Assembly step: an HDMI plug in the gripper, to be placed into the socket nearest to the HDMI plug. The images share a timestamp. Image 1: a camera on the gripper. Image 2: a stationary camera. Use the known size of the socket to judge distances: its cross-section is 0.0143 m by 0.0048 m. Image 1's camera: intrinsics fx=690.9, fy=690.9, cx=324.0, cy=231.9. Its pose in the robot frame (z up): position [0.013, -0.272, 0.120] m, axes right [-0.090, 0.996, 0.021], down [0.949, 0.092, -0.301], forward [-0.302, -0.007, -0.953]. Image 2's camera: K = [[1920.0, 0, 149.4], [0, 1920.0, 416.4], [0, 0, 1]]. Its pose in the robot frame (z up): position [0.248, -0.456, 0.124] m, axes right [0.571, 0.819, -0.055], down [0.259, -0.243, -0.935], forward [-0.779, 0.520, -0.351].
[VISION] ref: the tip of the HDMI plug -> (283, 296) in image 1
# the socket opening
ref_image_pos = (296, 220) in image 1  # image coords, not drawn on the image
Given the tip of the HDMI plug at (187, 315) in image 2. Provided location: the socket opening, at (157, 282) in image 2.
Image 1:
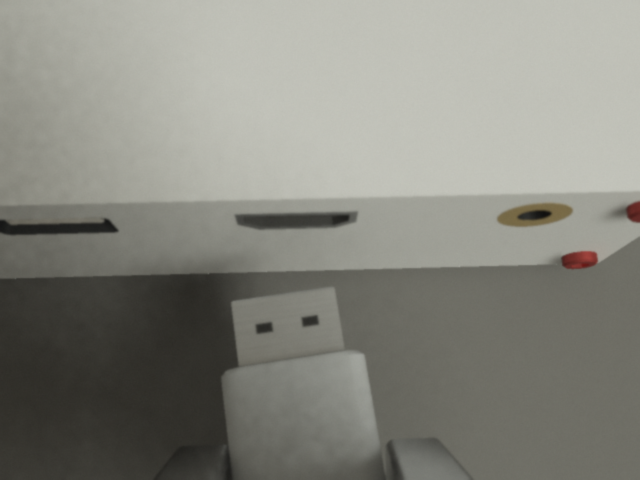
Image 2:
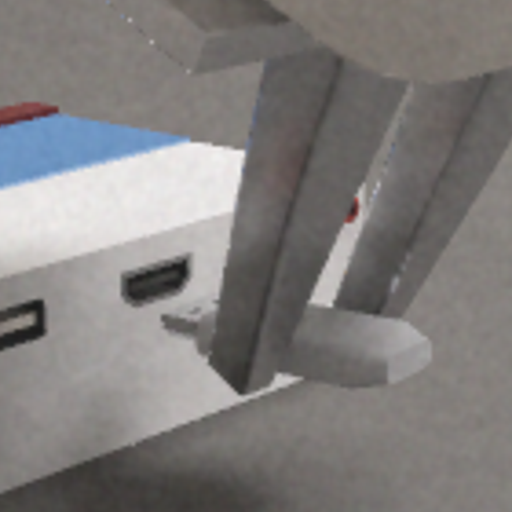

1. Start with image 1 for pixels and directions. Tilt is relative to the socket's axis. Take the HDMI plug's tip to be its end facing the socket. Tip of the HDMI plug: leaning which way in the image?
Left

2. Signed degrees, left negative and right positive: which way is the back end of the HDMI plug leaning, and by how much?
+7°

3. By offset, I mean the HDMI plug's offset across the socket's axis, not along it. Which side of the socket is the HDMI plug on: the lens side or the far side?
the far side

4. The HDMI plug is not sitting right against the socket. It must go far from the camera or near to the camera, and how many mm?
Near to the camera, by 3.6 mm.
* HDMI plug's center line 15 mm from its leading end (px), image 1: (299, 407)
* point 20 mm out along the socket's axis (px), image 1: (300, 368)
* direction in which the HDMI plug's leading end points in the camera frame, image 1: [-0.16, -0.94, 0.29]
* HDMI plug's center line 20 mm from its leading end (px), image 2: (281, 334)
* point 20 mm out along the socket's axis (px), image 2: (237, 303)
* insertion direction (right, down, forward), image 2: [-0.67, -0.23, 0.71]
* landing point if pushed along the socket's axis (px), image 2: (149, 304)
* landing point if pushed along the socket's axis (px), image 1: (282, 229)

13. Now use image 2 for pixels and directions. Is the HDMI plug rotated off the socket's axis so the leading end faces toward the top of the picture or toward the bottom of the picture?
down

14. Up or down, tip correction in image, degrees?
Up 3°
